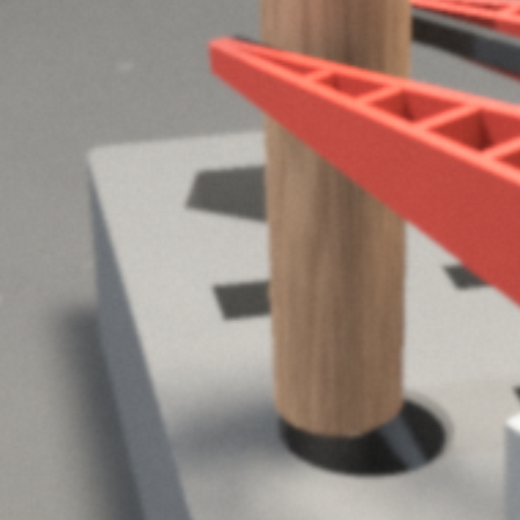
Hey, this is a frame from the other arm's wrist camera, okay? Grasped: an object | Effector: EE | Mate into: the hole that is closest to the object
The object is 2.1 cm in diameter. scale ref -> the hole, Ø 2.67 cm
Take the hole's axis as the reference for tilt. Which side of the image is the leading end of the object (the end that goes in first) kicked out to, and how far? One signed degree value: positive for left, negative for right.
-2°

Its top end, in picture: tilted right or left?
left

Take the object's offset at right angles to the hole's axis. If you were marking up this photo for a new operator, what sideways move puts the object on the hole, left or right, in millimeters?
Right, 4.5 mm

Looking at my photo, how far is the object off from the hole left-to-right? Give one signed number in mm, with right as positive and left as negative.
-4.5 mm
